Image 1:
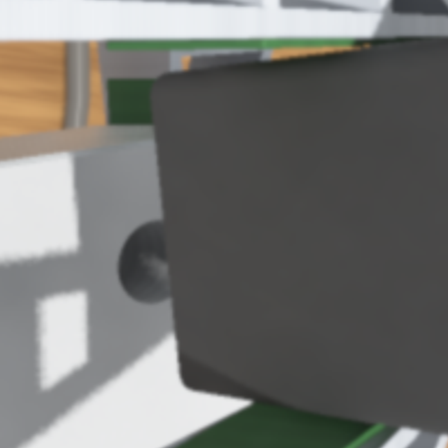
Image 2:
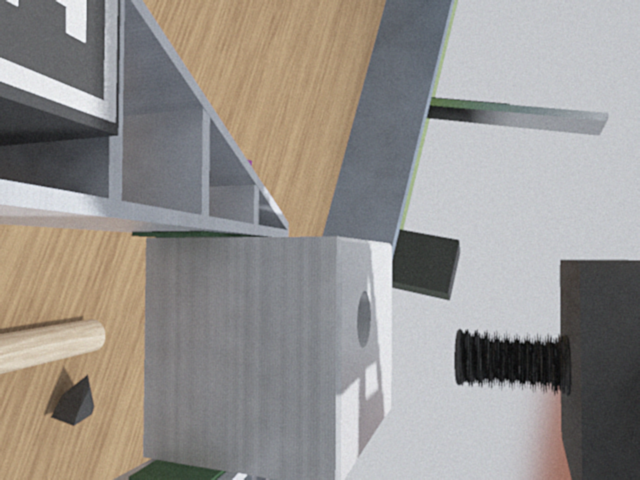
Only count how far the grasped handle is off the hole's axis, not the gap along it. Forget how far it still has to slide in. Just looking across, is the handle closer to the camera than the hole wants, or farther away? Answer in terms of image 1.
closer
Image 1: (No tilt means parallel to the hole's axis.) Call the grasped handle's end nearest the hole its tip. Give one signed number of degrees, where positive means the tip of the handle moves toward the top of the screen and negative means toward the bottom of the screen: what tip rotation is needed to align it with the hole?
3
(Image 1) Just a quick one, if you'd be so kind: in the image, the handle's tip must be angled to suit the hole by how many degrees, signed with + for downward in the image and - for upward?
-3°
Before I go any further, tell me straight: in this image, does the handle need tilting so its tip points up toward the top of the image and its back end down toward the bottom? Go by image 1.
Yes
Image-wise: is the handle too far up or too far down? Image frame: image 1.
Too far up
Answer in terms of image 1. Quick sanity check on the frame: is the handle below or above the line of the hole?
Above
